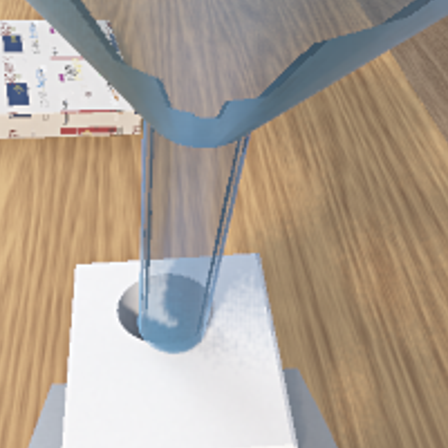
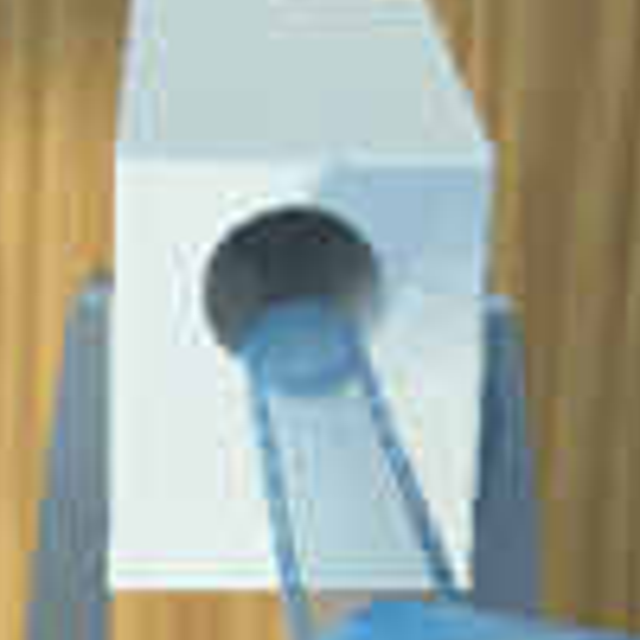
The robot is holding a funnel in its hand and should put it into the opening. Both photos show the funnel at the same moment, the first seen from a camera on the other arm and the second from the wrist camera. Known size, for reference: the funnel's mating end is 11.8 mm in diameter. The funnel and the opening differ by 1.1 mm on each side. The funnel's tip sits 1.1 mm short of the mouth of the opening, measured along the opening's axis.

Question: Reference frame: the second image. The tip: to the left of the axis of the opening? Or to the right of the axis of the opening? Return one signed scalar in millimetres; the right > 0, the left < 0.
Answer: +0.1

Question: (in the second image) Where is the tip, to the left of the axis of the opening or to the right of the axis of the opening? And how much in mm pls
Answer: 0.1 mm right

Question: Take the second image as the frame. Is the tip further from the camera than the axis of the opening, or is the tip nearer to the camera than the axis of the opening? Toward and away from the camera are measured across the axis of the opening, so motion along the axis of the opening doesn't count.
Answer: further

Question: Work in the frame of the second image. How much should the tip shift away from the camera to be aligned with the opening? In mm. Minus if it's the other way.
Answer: -4.6

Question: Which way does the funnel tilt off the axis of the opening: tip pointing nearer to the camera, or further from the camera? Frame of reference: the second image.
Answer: nearer

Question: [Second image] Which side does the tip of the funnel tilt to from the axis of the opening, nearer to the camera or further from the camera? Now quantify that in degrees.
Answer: 11 degrees nearer

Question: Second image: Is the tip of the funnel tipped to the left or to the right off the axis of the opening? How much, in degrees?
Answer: 4 degrees left
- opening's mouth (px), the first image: (165, 307)
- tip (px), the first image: (172, 323)
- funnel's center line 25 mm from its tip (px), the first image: (187, 202)
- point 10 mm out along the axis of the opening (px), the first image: (162, 254)
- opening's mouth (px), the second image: (293, 293)
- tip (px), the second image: (302, 353)
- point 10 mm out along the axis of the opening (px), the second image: (298, 337)
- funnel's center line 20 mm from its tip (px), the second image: (343, 501)
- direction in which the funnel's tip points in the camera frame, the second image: [-0.24, -0.45, 0.86]
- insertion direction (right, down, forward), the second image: [-0.15, -0.28, 0.95]
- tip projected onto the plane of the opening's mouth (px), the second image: (301, 348)
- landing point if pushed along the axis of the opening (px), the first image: (172, 329)
